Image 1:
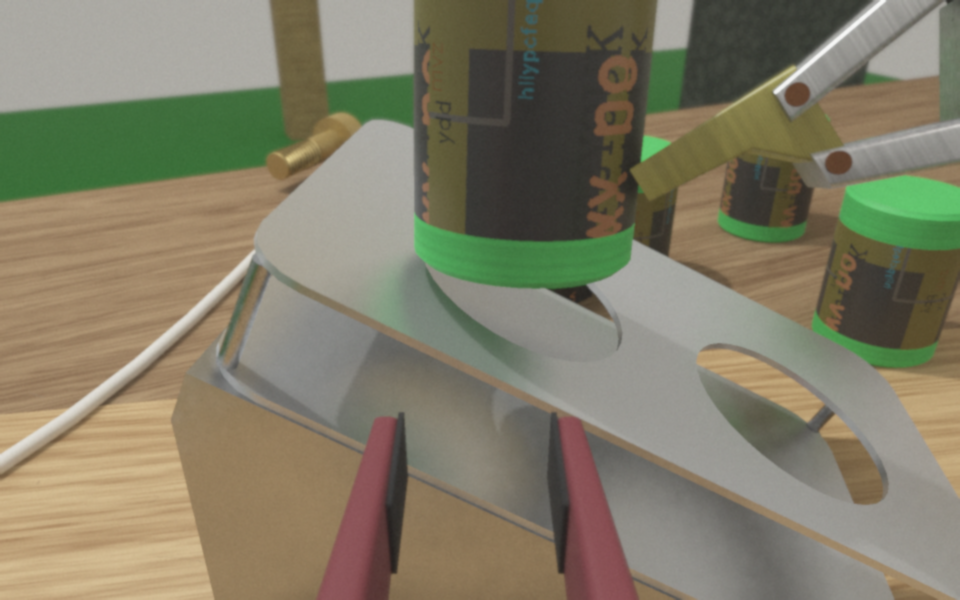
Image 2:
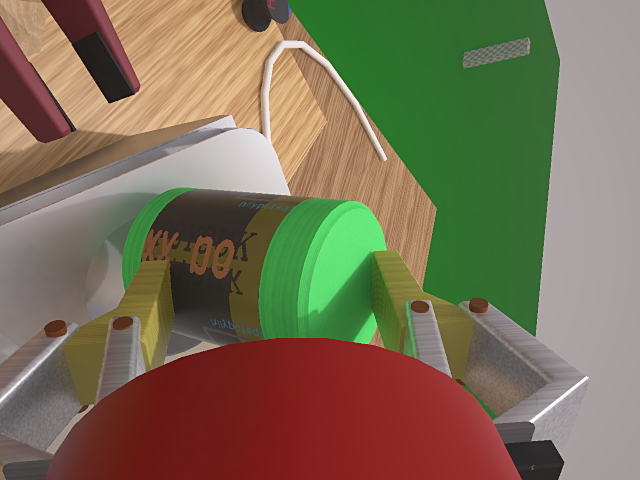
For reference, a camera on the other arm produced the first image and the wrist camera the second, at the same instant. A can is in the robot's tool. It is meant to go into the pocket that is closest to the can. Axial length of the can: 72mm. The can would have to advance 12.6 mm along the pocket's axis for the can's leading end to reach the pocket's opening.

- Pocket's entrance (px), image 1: (524, 284)
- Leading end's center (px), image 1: (521, 255)
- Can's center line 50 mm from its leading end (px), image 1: (532, 34)
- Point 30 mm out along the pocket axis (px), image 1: (580, 189)
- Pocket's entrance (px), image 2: (167, 285)
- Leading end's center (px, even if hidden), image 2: (178, 257)
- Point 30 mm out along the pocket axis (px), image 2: (192, 308)
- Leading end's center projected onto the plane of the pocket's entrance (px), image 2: (168, 250)
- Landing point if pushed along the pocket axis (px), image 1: (498, 296)

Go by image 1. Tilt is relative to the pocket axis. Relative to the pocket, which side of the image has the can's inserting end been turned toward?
Right

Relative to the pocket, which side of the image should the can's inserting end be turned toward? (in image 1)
Left

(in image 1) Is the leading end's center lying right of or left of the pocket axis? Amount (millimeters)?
Left, 4.3 mm

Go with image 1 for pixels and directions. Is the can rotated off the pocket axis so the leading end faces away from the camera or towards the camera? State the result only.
Towards

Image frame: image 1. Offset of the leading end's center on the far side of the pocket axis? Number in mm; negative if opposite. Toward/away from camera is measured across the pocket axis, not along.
-13.0

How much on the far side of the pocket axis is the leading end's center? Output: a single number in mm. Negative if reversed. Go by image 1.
-13.0
